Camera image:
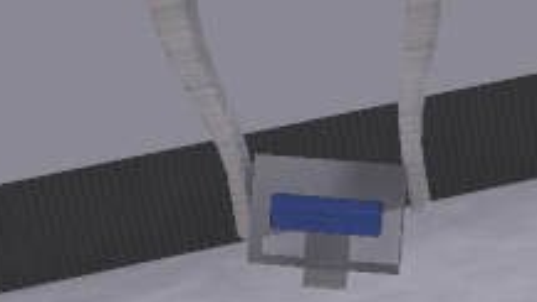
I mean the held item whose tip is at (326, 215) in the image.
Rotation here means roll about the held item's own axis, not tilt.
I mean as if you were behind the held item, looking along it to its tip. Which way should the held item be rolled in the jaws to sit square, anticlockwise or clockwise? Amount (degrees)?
14 deg clockwise
